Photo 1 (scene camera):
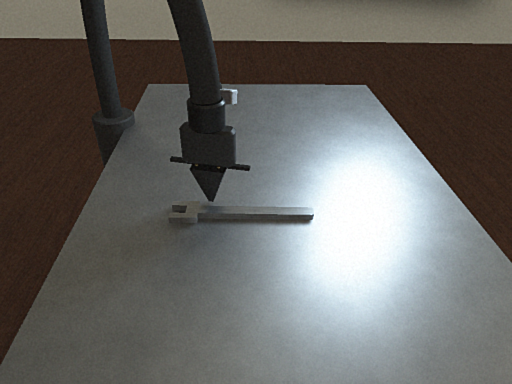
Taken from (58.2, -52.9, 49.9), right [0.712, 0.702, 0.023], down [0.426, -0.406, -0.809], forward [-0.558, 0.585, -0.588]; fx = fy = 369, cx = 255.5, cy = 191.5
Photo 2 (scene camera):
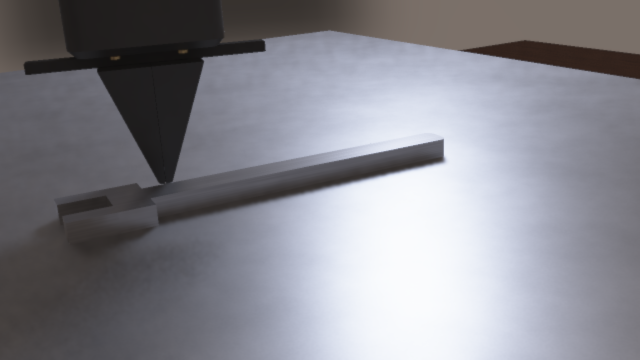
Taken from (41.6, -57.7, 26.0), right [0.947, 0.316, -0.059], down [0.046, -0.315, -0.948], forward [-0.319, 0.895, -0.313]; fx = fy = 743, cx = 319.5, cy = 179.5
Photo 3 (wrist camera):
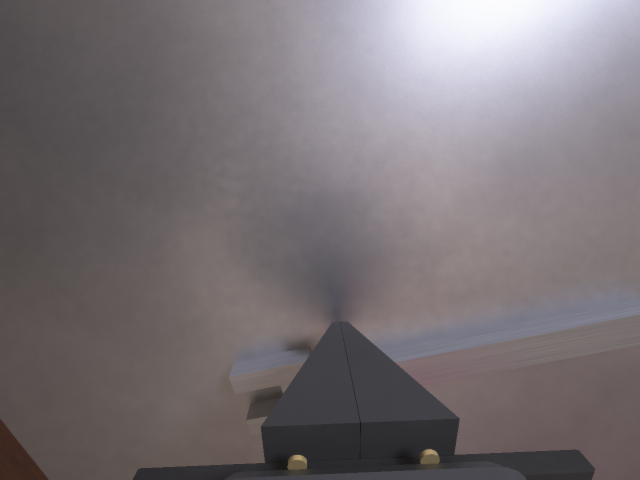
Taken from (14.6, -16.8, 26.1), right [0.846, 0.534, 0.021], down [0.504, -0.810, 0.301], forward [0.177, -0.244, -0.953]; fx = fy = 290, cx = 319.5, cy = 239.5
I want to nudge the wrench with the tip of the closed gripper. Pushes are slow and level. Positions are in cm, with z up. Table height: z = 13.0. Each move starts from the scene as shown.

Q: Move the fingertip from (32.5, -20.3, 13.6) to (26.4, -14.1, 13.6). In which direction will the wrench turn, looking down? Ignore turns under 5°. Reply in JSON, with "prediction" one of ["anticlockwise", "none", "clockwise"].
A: {"prediction": "anticlockwise"}

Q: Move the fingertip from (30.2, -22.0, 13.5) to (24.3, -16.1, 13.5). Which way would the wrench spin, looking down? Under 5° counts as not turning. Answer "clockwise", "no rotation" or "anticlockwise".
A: anticlockwise

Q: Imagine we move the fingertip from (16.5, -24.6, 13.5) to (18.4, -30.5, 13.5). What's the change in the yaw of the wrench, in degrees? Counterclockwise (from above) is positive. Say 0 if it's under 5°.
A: 12

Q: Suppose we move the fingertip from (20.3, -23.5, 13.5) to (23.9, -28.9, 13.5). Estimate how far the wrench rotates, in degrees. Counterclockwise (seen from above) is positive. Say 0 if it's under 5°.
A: 22

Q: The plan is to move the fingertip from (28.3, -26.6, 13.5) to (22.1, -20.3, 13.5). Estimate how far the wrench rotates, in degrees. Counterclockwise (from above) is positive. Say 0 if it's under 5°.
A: -14

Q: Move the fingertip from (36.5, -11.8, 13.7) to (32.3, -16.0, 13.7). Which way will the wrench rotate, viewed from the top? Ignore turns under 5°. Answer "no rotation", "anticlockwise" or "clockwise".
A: no rotation

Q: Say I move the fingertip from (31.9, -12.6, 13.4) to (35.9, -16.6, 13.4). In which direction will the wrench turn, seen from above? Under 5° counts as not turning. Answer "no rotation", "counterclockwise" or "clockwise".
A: clockwise

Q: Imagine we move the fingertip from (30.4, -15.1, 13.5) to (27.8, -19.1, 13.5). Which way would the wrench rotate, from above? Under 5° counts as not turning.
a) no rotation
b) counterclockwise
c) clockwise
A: a

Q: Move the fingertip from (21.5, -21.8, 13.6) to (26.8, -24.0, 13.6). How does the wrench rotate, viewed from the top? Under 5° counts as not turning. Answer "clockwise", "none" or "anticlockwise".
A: anticlockwise
